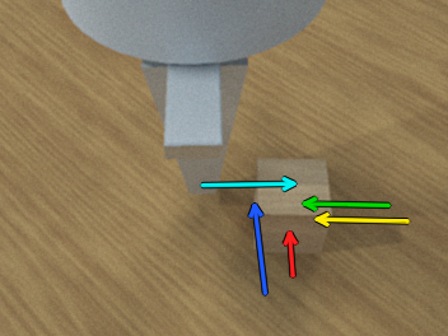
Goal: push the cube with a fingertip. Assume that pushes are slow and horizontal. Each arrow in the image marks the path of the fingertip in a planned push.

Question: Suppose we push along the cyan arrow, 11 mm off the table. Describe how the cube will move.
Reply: It slides, and turns clockwise by about 45° (seen from above).
